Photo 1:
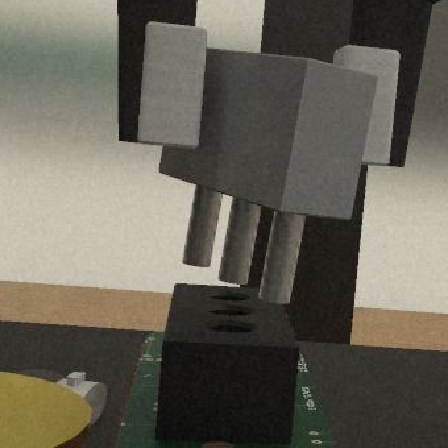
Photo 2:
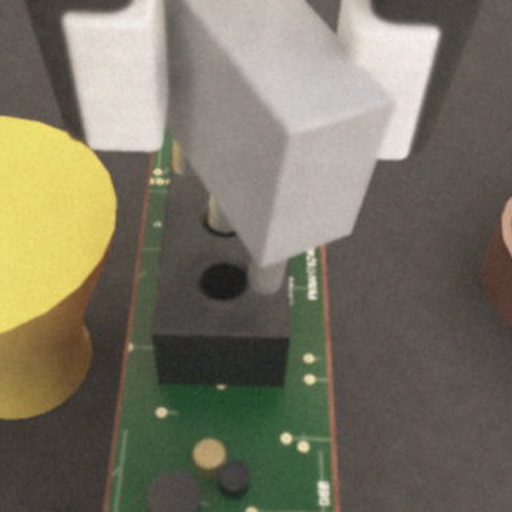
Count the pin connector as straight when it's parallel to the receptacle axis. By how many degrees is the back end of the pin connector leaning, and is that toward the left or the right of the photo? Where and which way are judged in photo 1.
5.3°, toward the right.
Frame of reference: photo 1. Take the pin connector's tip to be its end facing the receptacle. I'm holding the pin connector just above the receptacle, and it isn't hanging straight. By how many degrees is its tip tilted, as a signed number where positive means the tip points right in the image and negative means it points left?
-5.3°
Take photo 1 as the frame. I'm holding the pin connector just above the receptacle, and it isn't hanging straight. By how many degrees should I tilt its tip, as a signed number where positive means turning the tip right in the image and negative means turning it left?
5.3°
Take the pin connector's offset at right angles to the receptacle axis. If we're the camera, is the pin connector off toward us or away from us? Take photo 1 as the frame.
toward us
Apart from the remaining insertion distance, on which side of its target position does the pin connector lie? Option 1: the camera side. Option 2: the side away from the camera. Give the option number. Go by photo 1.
1
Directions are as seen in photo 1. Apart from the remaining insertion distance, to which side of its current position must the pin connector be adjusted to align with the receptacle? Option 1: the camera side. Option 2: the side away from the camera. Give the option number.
2
